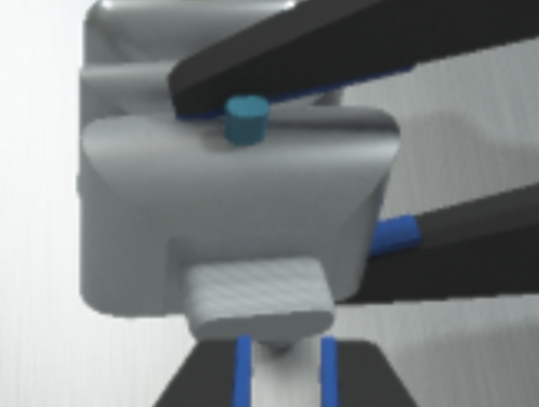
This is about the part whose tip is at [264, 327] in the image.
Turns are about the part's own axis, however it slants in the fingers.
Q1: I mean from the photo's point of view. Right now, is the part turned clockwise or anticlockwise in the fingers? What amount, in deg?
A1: Clockwise, 14 degrees
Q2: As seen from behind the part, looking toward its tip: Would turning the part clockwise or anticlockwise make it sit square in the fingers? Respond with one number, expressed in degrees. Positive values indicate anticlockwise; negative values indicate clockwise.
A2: -14
